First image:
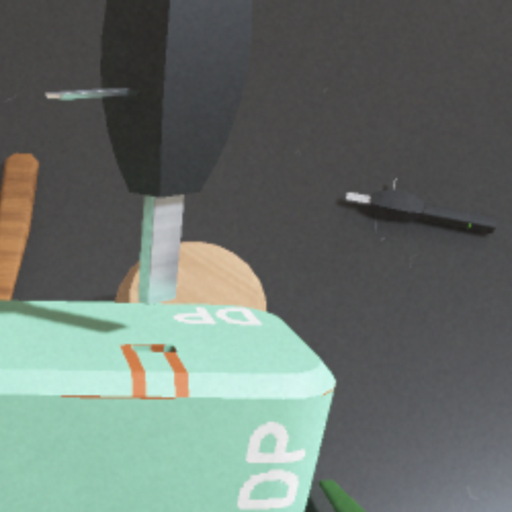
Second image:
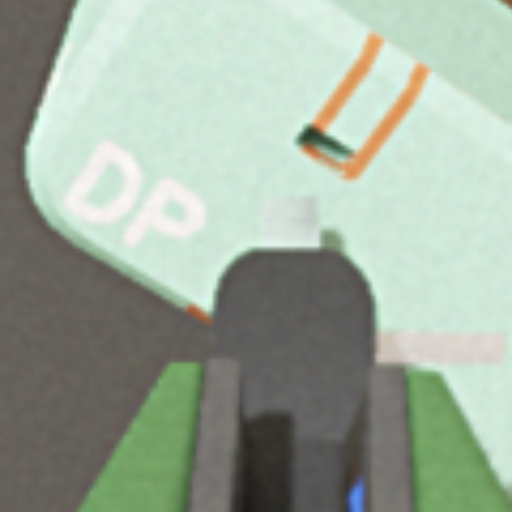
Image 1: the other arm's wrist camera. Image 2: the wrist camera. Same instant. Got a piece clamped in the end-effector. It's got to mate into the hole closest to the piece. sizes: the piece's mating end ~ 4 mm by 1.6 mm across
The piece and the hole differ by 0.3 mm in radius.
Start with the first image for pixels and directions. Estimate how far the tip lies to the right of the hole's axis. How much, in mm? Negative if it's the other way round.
-0.3

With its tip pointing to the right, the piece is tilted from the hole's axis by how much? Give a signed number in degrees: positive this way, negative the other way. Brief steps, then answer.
Tip at (156, 300)
20 mm back along its center line: (172, 80)
If it were straight, that would be at (183, 80)
The difference has a component of 10.9 px to the left
At about 11.08 px/mm, that's 10.9 / 11.08 = 1.0 mm
Its tail end leans asin(1.0 / 20) = 3° that way, so its tip points to the right
Answer: +3

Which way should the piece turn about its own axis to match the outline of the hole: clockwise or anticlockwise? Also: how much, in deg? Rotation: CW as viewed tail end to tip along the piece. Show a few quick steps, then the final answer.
Across its tip, its midline runs from (142, 303) to (170, 297)
Matched to the hole, that would run from (137, 300) to (175, 299)
So it's rolled about 33° anticlockwise
Answer: Clockwise, 33°

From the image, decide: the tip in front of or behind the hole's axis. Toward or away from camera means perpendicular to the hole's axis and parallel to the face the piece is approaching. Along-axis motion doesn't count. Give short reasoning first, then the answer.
The first image: tip at (156, 300), hole at (153, 348)
The second image: tip at (290, 205), hole at (325, 148)
Let g be the gap along the axis, d the offset away from the first image's camera, and s the offset to the right in the first image
s ≈ -0.3 mm
In the first image it looks 4.8 mm out along the axis: 0.95 g + 0.31 d = 4.8
In the second image it looks -2.5 mm across the axis (right is positive): -0.72 d - 0.69 s = -2.5
Solving: g = 3.8 mm, d = 3.8 mm
Answer: Behind

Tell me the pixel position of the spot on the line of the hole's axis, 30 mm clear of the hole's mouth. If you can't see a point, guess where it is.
(197, 0)

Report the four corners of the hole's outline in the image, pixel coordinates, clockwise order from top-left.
(130, 344), (173, 345), (178, 352), (133, 351)

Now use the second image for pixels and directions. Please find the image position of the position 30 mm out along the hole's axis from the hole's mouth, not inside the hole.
(322, 345)

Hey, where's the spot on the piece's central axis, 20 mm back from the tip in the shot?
(293, 348)

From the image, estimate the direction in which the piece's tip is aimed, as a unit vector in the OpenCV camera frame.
[-0.03, -0.61, 0.79]

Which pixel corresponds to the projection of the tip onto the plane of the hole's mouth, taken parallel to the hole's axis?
(291, 183)

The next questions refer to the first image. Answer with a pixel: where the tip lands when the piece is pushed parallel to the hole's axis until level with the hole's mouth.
(152, 336)

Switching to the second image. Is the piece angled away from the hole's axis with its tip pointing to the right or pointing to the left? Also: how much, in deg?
Left, 2°

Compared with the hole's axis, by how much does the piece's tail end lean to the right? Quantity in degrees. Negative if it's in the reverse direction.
+2
